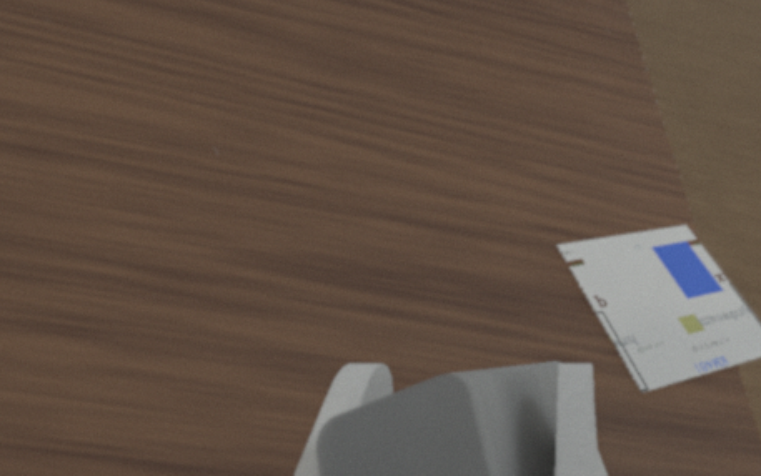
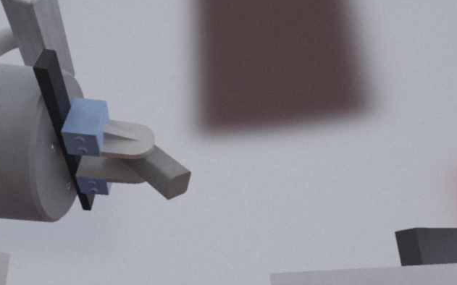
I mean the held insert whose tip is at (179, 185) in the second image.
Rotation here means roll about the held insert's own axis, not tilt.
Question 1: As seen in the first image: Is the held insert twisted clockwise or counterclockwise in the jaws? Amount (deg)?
counterclockwise, 19°

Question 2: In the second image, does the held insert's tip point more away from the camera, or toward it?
toward
